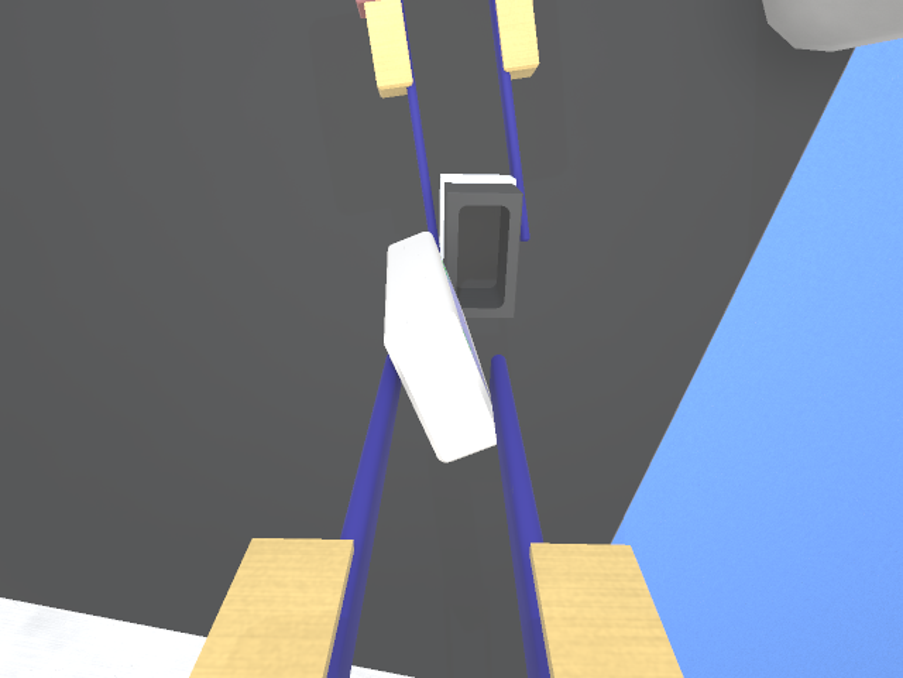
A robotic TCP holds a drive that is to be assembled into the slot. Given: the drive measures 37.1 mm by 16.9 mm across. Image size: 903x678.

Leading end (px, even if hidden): (427, 284)
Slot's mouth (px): (482, 258)
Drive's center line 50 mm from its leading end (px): (436, 336)
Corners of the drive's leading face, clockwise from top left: (389, 248), (428, 232), (461, 317), (426, 331)
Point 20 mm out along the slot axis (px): (487, 274)
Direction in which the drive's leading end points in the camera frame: [-0.09, -0.39, 0.92]
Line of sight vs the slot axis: 16°
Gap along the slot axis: 0.27 cm
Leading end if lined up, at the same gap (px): (483, 260)
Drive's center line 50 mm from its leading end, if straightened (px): (427, 337)
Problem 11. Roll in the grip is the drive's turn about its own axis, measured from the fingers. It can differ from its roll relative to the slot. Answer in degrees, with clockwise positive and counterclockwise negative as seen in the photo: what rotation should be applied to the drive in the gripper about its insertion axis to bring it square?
+22°
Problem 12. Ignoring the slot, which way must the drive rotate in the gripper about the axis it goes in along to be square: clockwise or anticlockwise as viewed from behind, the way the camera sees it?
clockwise
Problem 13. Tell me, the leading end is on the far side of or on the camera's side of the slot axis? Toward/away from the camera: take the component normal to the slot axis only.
Far side
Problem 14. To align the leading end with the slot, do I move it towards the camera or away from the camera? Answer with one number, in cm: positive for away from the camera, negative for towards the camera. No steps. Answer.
-0.51
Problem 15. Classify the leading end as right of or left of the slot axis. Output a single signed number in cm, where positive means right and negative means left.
-2.15
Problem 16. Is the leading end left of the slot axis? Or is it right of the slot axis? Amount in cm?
Left, 2.15 cm
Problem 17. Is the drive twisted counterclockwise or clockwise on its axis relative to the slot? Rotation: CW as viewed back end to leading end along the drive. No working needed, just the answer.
Counterclockwise
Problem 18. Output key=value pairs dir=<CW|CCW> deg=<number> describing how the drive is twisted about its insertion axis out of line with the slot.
dir=CCW deg=22
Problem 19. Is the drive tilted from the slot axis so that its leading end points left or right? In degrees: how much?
Left, 3°
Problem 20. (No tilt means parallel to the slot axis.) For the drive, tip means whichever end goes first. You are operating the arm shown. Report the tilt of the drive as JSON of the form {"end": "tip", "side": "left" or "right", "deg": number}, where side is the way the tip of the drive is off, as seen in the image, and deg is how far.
{"end": "tip", "side": "left", "deg": 3}
